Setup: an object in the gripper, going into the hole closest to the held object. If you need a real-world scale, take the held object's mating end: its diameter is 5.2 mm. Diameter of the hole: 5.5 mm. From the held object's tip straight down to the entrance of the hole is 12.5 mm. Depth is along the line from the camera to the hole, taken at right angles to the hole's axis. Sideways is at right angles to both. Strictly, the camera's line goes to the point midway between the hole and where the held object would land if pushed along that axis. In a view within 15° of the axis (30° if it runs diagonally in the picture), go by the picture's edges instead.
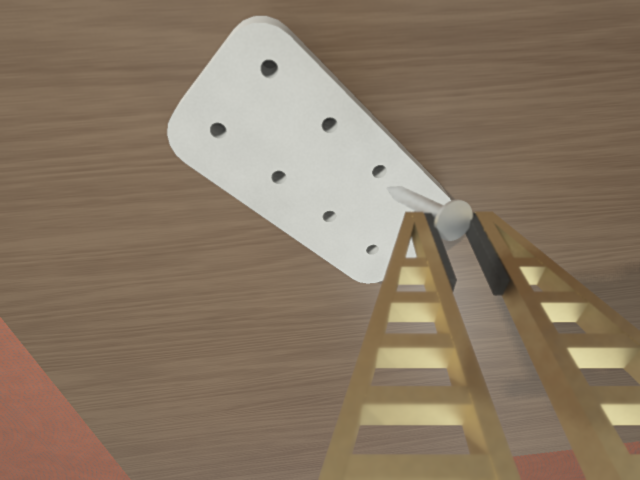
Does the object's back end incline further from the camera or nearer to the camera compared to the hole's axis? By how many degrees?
nearer, 6°

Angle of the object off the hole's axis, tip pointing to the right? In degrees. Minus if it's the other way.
-20

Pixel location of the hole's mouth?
x=379, y=171

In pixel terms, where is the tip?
x=387, y=187

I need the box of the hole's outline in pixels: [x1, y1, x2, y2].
[372, 164, 386, 178]

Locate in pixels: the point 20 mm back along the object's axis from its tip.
x=420, y=204

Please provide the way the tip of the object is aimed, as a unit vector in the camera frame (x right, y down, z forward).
[-0.35, -0.36, 0.87]

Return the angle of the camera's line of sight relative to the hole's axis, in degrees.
31°

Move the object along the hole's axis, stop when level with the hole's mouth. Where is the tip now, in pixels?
x=379, y=171

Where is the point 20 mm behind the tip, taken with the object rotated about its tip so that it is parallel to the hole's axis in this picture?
x=402, y=220
